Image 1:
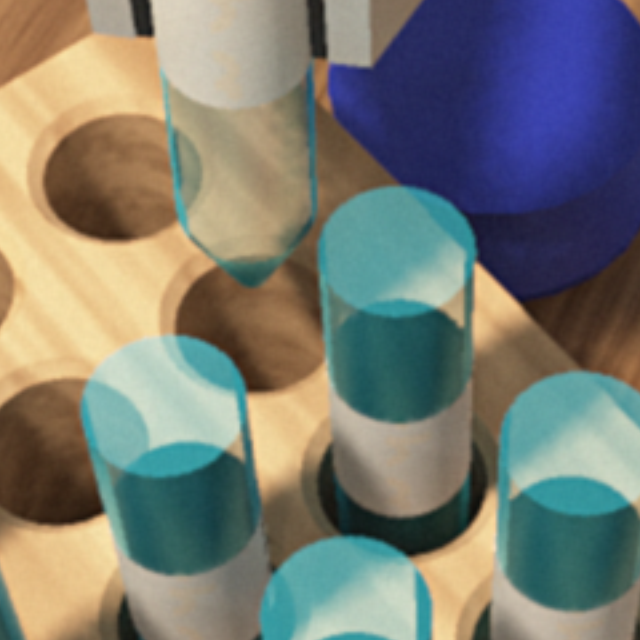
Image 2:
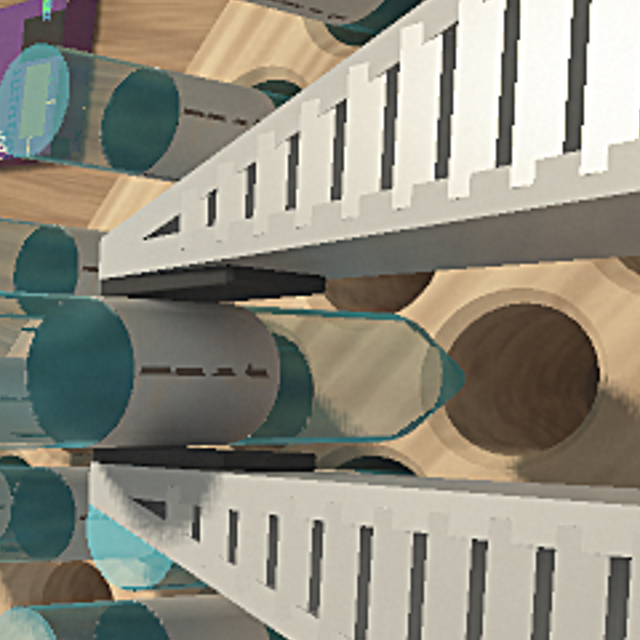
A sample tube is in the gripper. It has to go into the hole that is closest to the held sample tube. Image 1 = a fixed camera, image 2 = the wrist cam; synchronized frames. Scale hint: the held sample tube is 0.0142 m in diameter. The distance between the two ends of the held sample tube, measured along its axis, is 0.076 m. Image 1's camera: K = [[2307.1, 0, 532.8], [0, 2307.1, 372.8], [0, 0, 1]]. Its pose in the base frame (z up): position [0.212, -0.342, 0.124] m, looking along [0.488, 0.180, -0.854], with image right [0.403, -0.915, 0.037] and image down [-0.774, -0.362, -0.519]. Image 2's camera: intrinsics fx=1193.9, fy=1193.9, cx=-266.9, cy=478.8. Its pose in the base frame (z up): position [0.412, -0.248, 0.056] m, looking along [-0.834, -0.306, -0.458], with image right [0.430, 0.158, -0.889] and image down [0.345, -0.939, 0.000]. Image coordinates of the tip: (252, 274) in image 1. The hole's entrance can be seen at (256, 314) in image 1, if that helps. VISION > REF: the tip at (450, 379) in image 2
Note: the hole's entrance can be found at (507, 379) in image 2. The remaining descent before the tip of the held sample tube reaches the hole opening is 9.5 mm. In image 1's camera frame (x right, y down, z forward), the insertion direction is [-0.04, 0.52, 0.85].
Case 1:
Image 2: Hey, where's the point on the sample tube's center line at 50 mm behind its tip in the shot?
(131, 373)
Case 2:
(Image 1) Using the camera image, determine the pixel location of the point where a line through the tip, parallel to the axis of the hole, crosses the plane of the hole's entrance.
(258, 322)
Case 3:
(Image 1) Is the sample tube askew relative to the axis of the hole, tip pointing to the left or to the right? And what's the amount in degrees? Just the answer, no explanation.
Left, 1°
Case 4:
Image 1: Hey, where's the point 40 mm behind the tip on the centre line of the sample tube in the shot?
(234, 32)
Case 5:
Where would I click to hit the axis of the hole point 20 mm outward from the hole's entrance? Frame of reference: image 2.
(400, 372)
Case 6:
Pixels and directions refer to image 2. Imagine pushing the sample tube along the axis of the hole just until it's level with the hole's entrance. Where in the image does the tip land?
(499, 382)
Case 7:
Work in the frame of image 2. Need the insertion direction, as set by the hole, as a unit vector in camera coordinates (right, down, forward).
[0.89, 0.00, 0.46]
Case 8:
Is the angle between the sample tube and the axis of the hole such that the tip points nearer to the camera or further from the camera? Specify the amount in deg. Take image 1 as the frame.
0°
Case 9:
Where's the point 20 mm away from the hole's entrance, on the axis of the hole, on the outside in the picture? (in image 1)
(243, 209)
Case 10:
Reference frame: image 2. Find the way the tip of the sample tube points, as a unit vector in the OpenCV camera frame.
[0.89, -0.03, 0.46]
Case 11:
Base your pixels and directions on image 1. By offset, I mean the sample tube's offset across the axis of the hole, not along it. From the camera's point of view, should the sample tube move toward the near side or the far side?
Toward the far side.
